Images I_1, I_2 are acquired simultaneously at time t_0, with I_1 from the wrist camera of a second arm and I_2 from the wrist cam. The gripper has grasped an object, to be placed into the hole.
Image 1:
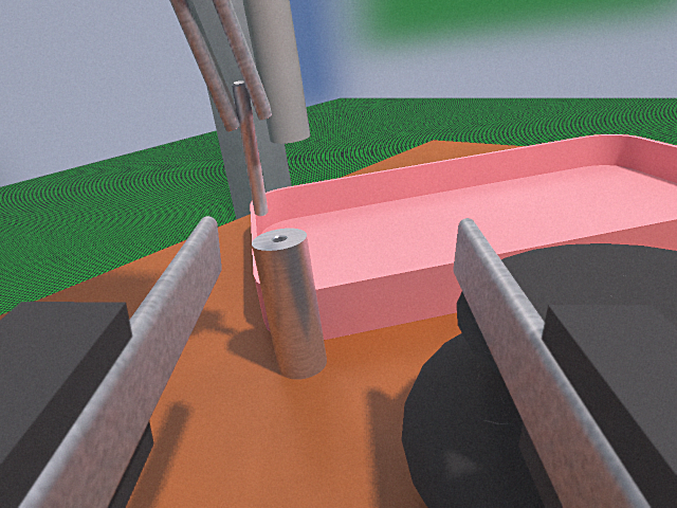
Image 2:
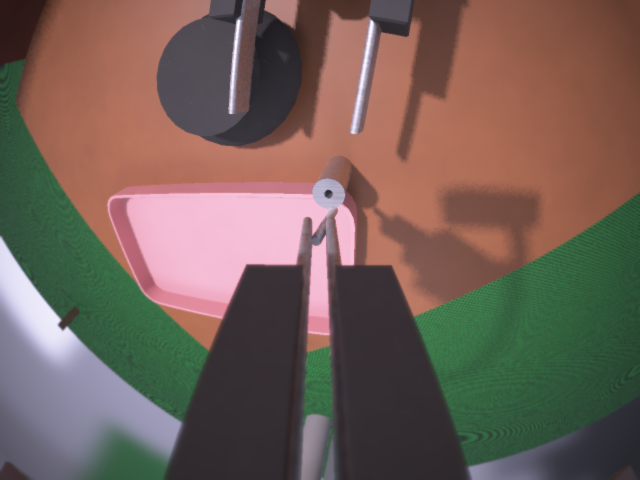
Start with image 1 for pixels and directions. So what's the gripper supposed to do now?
Tilt the object's rear end 8° further from the camera, pivoting on its leading end. Move the object 4 mm to the right and 6 mm nearer to the camera. Then slide it straight in.
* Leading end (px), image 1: [261, 213]
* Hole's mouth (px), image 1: [279, 238]
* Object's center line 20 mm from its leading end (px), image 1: [251, 153]
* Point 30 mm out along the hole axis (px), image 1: [261, 142]
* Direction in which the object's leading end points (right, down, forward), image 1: [0.07, 0.84, 0.54]
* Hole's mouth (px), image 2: [328, 194]
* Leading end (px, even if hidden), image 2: [334, 210]
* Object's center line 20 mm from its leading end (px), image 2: [326, 223]
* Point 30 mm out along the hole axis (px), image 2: [317, 220]
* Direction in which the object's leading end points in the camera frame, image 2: [0.22, -0.38, 0.90]
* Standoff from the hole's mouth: 7 mm
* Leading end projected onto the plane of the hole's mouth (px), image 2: [336, 204]
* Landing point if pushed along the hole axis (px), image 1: [265, 234]
